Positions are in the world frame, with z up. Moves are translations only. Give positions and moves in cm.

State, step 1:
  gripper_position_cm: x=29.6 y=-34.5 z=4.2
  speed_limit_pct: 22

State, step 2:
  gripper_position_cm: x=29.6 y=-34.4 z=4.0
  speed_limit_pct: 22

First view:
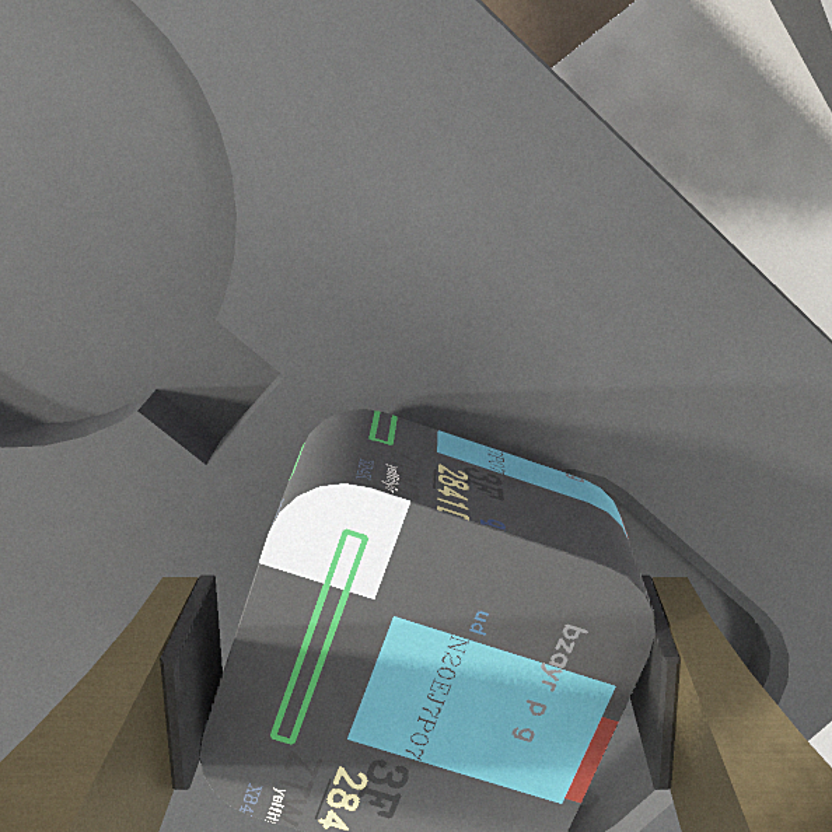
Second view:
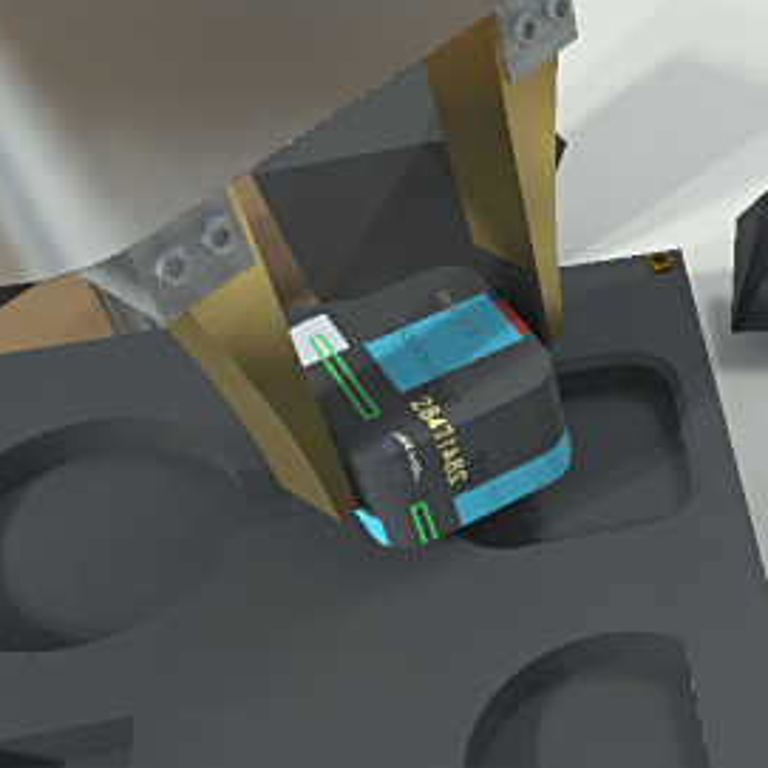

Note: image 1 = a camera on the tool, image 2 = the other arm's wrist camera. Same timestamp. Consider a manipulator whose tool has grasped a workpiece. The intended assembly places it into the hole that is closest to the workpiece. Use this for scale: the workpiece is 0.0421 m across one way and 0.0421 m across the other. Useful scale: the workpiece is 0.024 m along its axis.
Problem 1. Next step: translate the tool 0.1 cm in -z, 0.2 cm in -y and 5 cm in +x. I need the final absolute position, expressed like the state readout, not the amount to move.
x=34.6 y=-34.6 z=3.9
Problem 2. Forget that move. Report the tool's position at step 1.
x=29.6 y=-34.5 z=4.2
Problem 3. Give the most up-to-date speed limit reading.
22%
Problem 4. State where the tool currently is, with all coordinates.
x=29.6 y=-34.4 z=4.0
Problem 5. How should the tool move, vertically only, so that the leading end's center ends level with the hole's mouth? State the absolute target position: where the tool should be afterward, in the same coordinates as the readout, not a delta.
x=29.6 y=-34.4 z=3.5
